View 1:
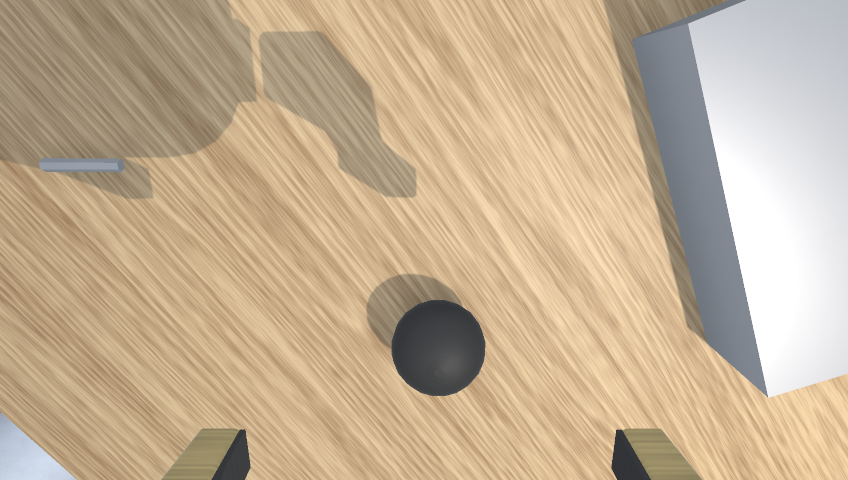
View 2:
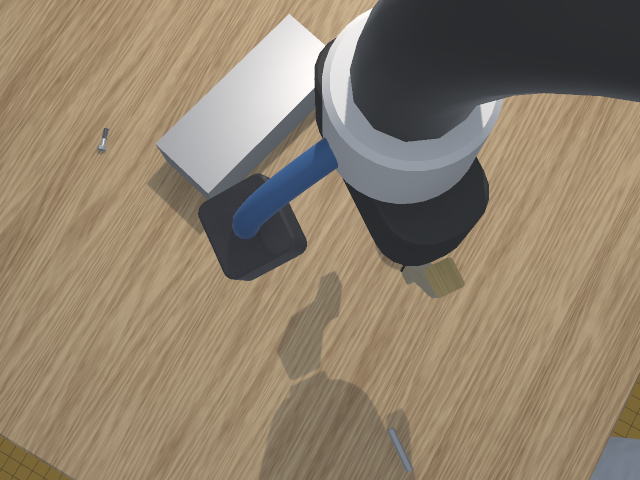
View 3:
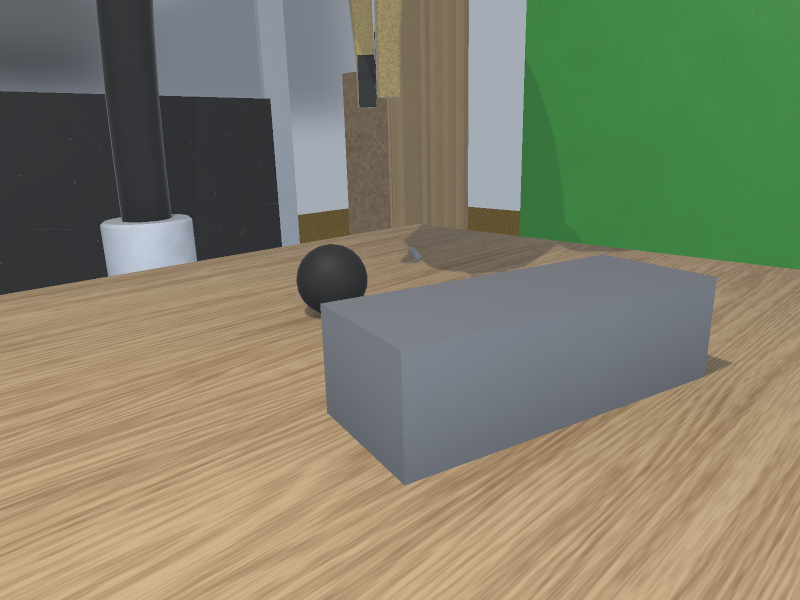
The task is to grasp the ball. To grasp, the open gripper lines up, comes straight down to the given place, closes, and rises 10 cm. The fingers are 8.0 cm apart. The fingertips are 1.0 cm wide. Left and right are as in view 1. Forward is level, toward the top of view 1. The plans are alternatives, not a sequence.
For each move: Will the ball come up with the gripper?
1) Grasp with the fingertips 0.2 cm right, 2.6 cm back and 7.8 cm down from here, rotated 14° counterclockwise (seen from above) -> No.
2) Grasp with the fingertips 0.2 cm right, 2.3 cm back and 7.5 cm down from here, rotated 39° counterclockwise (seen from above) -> No.
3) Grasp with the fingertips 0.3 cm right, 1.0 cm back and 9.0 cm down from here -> No.
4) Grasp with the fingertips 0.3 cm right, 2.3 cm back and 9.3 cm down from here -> Yes.
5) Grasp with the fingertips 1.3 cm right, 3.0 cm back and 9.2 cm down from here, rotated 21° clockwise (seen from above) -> Yes.
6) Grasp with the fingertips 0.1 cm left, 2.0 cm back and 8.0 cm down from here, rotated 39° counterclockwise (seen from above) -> No.
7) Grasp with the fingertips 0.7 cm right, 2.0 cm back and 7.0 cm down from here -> No.
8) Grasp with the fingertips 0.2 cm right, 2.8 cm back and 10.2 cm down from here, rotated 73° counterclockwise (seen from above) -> Yes.
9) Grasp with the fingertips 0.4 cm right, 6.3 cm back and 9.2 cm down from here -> No.
